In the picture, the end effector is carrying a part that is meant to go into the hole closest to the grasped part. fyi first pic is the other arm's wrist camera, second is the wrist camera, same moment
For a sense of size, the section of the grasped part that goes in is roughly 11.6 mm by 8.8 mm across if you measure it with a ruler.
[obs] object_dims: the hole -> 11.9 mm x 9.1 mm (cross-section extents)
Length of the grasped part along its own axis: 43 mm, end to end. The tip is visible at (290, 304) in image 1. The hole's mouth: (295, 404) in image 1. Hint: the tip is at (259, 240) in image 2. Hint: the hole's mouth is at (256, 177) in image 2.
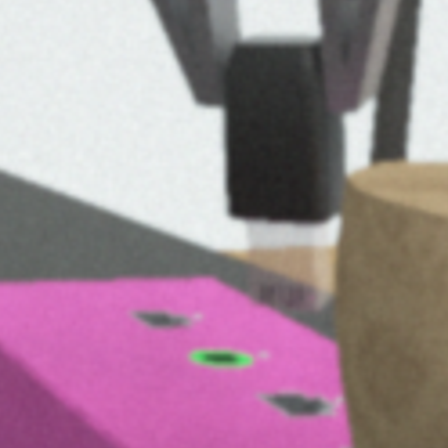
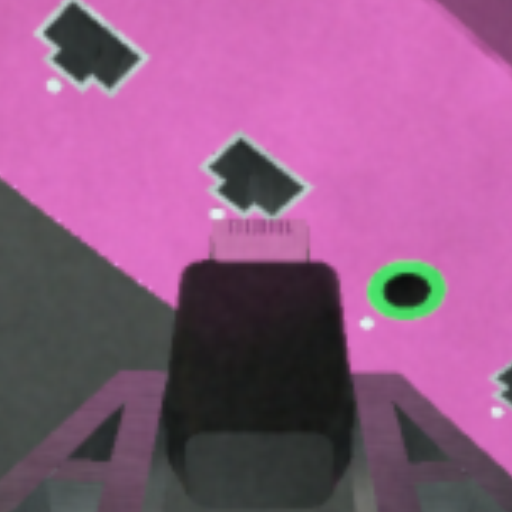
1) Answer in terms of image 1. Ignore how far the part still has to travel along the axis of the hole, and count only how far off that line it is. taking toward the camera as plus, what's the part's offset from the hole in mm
+1 mm

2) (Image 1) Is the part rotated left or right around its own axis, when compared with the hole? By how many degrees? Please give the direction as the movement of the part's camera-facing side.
Right, 41.6°

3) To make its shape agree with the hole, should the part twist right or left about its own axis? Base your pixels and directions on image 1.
Left

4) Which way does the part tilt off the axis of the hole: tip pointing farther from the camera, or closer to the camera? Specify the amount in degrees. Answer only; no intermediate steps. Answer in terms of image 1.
Farther, 4.5°

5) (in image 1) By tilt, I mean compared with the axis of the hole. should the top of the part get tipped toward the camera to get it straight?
no

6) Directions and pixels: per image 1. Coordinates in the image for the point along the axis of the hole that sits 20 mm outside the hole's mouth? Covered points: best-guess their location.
(305, 286)

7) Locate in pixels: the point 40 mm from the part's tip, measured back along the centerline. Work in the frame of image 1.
(282, 59)

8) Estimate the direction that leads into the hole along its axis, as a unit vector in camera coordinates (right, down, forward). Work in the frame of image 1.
[-0.08, 0.98, 0.16]

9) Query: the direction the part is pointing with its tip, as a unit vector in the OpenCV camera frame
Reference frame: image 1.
[0.03, 0.97, 0.24]

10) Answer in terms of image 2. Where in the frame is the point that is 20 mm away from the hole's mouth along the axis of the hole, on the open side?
(243, 264)

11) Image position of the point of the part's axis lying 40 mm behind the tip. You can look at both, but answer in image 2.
(259, 449)

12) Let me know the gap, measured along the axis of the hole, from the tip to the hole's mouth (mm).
17 mm

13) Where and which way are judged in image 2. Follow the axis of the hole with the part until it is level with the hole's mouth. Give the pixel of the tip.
(269, 168)

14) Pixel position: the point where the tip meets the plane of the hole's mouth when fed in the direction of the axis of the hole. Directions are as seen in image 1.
(281, 405)
